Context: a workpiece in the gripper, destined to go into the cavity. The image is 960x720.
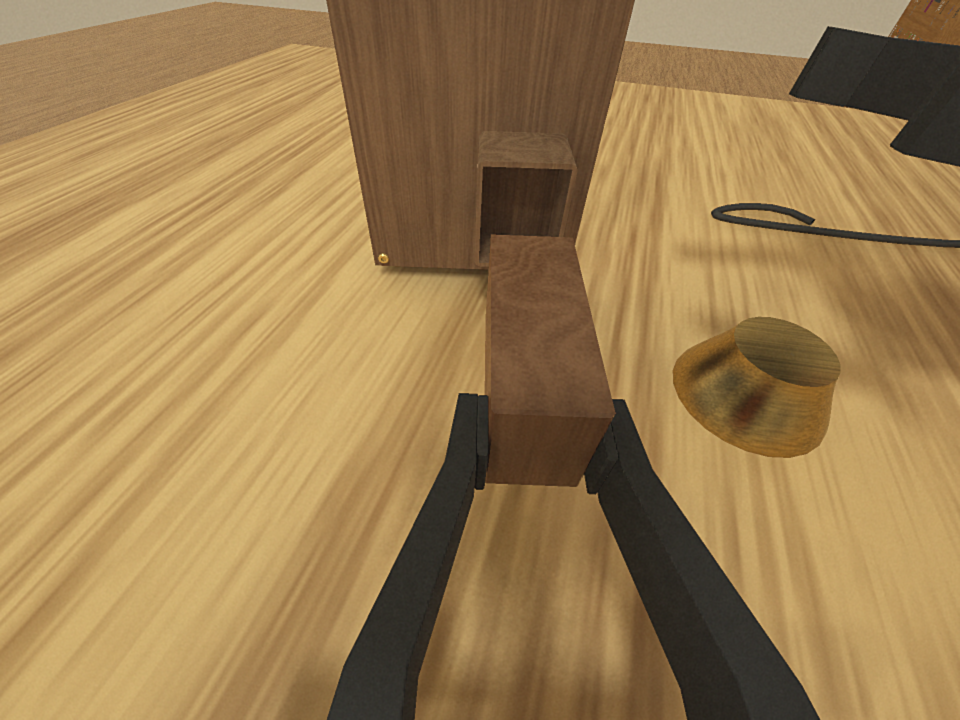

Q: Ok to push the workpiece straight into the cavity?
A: Yes. It's lined up and straight, so guide it straight in.
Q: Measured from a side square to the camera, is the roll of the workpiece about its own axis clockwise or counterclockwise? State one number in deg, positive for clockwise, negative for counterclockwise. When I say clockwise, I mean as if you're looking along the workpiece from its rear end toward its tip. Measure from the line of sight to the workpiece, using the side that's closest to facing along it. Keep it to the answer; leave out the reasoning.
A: 11
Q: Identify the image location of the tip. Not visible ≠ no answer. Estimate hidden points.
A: (524, 279)
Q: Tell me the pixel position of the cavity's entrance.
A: (521, 220)
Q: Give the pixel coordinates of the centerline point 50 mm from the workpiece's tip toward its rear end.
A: (536, 402)
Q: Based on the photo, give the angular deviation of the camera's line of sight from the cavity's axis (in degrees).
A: 30 degrees
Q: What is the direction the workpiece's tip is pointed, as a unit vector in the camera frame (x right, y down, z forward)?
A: [0.03, -0.75, 0.66]
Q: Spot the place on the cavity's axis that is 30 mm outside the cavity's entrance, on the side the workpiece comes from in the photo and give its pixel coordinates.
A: (525, 265)
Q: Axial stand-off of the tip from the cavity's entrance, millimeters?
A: 39 mm
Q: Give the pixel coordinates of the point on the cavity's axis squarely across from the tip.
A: (527, 281)
